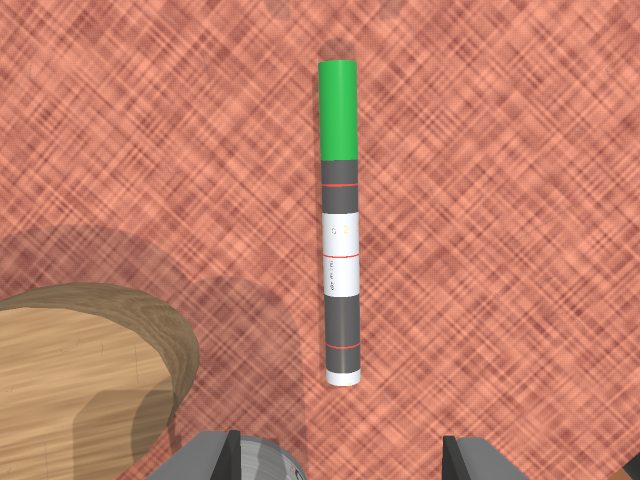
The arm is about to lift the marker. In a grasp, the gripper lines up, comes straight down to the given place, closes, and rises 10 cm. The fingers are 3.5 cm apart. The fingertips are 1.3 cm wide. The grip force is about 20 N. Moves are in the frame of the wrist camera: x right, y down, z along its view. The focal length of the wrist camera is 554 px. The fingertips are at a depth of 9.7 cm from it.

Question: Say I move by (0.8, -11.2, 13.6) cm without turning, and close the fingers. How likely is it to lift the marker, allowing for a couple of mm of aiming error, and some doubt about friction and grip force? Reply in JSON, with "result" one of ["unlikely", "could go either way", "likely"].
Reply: {"result": "likely"}

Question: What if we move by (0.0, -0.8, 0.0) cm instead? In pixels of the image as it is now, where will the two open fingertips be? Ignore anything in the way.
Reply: (241, 416) and (441, 421)
